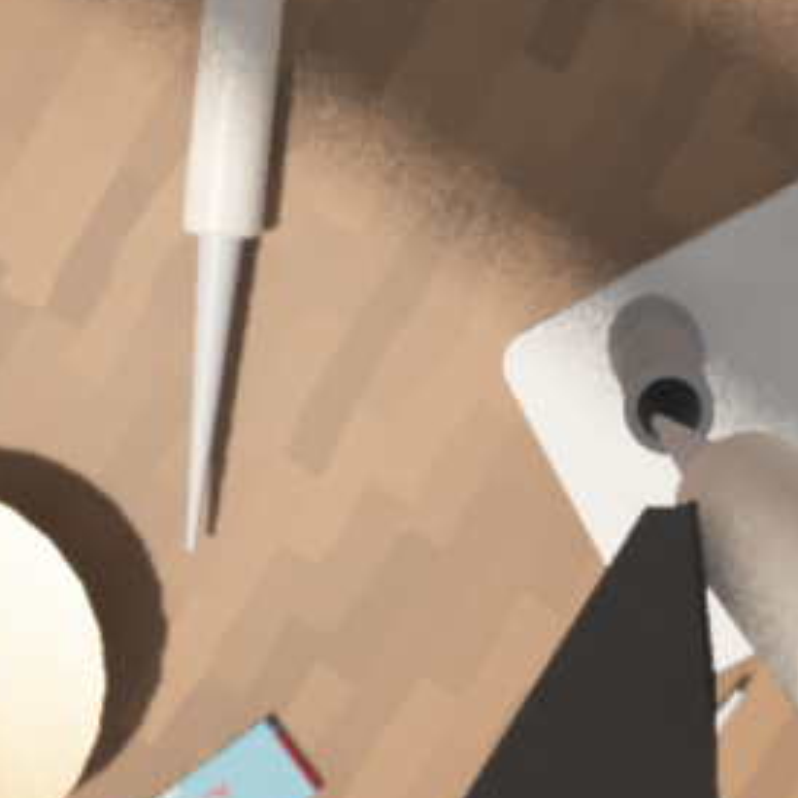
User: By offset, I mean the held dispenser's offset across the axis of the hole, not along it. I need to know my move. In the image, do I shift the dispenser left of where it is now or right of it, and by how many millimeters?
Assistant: Right of it, 1.6 mm

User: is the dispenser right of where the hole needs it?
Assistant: no

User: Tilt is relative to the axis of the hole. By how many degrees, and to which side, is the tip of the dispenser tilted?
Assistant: 6° to the left

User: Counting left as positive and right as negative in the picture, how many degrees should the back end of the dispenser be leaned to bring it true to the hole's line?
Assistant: 6°

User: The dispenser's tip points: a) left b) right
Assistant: a

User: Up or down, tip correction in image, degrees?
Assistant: Up 2°
